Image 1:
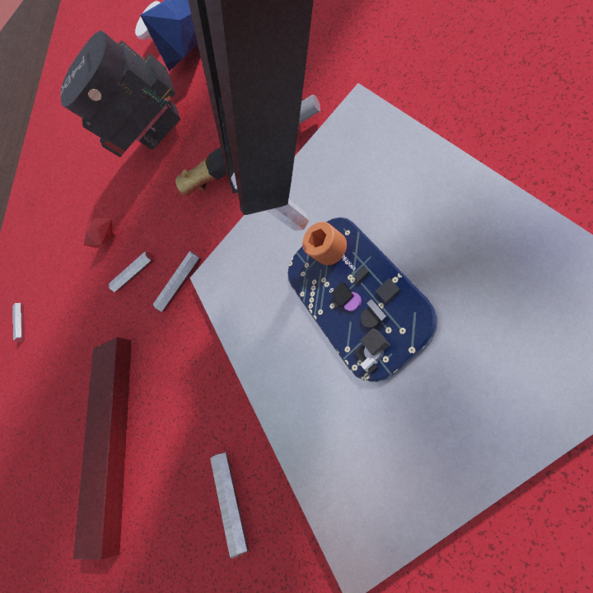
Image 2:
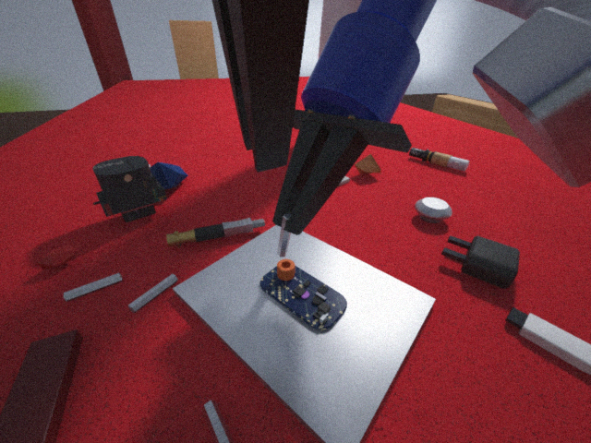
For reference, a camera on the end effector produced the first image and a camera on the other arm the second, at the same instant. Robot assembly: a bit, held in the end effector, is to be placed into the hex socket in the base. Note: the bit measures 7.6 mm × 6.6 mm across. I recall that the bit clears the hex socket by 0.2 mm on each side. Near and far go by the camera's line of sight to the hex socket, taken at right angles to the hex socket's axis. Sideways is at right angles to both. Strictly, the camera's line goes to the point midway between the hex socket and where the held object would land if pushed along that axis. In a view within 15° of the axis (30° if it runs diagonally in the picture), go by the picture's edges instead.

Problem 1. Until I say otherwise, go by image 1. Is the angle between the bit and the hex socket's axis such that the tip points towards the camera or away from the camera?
Away
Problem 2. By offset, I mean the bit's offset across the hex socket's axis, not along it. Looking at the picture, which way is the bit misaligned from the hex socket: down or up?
Up
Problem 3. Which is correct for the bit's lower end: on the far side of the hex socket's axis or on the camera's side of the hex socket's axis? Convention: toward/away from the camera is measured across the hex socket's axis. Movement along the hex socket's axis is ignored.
Far side
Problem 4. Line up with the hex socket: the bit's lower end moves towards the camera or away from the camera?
Towards
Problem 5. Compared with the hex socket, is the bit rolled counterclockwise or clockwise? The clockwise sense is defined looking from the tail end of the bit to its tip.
Clockwise
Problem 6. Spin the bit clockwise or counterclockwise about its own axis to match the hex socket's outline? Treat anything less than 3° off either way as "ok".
Counterclockwise
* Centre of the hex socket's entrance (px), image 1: (317, 238)
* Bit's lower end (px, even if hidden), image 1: (300, 222)
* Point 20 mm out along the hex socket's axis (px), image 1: (285, 215)
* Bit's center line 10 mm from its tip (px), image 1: (287, 211)
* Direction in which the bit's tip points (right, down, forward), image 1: [0.47, 0.20, 0.86]
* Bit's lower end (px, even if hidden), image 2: (281, 254)
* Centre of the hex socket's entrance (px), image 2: (286, 264)
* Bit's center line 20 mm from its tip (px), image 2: (285, 234)
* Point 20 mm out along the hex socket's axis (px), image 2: (285, 244)
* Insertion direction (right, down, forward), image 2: [-0.01, 0.83, 0.56]
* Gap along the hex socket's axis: 7 mm
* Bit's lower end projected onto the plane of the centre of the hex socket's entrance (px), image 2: (281, 261)
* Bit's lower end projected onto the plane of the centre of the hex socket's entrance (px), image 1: (311, 230)
